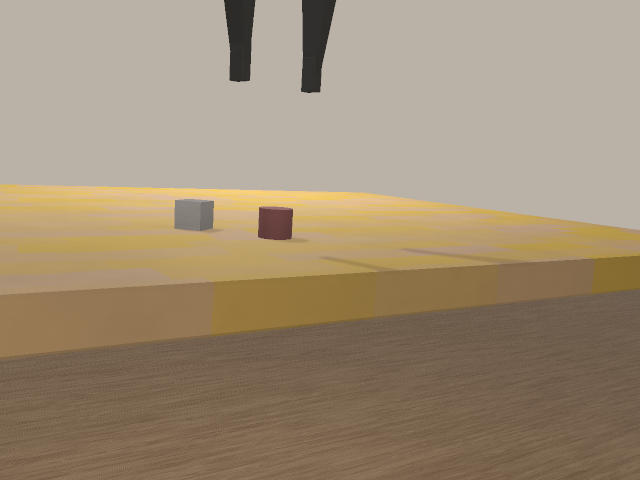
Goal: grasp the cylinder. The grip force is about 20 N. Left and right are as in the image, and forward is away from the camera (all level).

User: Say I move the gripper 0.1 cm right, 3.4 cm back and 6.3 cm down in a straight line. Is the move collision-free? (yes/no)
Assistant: yes
